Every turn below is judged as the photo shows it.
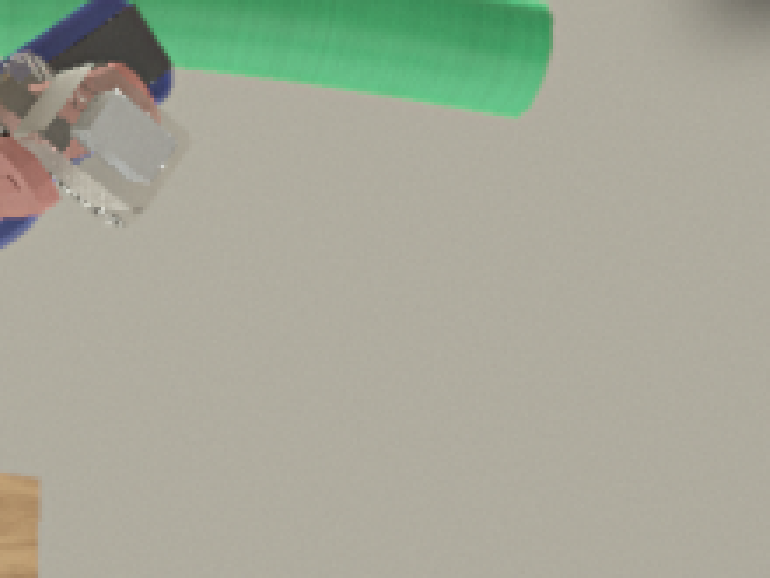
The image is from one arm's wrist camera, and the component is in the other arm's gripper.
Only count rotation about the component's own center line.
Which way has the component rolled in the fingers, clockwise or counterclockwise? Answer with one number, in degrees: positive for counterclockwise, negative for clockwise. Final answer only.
18
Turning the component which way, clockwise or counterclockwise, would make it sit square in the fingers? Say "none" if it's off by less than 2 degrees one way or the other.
Clockwise
